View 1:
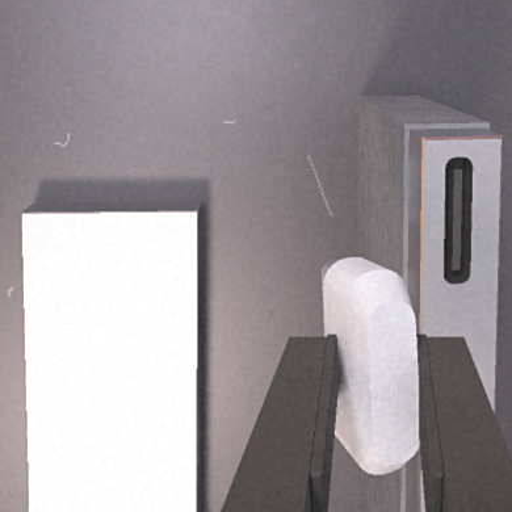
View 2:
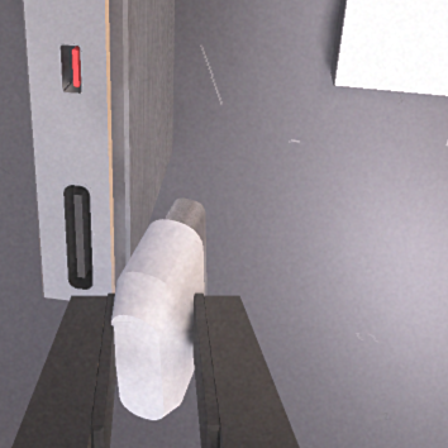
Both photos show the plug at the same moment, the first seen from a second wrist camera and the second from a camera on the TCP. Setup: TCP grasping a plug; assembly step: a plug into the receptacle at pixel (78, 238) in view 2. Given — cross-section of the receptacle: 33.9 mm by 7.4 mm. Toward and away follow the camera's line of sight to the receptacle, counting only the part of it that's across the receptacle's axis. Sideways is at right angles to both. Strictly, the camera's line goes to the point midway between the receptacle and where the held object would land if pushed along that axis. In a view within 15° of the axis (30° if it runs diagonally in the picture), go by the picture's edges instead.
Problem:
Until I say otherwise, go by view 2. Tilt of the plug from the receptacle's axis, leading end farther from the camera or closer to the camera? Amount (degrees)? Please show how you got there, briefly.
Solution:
Leading end at (191, 258)
30 mm back along its center line: (138, 369)
If it were straight, that would be at (171, 359)
The difference has a component of 25.6 px farther from the camera
At about 4.19 px/mm, that's 25.6 / 4.19 = 6.1 mm
Its rear end leans asin(6.1 / 30) = 12° that way, so its leading end points closer to the camera
Answer: Closer, 12 degrees
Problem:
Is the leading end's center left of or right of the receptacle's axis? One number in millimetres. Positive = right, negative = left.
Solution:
27.6
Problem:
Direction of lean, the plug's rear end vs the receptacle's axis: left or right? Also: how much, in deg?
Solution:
Left, 9 degrees
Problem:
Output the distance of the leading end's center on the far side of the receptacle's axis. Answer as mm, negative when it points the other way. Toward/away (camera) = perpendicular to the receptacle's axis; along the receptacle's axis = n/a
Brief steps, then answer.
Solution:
View 2: leading end at (191, 258), receptacle at (78, 238)
View 1: leading end at (340, 336), receptacle at (458, 221)
Let g be the gap along the axis, d the offset away from view 2's camera, and s the offset to the right in view 2
s ≈ 27.6 mm
In view 2 it looks -6.9 mm out along the axis: 0.62 g + 0.78 d - 0.09 s = -6.9
In view 1 it looks -1.8 mm out along the axis: 0.39 g - 0.41 d - 0.82 s = -1.8
Solving: g = 25.9 mm, d = -26.2 mm
Answer: -26.2
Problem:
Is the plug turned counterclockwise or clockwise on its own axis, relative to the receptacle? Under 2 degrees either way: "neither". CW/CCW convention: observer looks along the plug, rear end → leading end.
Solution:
neither
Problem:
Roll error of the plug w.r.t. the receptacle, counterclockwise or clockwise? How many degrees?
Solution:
Counterclockwise, 1 degree
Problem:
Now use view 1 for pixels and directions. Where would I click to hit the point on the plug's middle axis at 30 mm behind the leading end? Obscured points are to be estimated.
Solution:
(394, 382)
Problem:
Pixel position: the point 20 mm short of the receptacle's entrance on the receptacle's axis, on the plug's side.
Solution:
(483, 244)
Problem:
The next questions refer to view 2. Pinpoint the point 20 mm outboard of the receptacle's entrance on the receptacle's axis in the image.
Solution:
(56, 285)
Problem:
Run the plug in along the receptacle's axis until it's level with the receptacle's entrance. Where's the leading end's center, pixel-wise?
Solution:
(203, 197)
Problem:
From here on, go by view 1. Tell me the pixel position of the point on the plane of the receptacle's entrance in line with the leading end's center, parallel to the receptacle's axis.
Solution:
(328, 291)
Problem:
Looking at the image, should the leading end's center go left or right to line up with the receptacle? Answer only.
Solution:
Right
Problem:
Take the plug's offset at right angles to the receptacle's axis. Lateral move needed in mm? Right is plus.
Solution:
37.9 mm
